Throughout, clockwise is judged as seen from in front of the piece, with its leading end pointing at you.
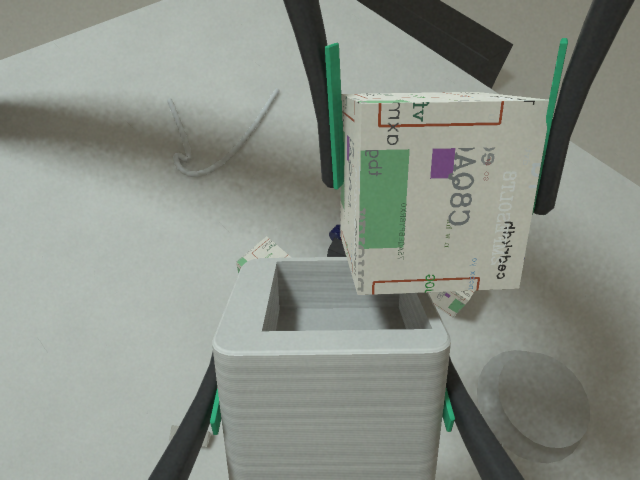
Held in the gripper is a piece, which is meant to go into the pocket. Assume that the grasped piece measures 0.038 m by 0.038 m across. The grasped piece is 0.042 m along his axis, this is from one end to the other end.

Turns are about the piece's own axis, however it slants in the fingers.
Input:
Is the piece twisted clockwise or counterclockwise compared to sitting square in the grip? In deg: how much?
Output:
Clockwise, 29°
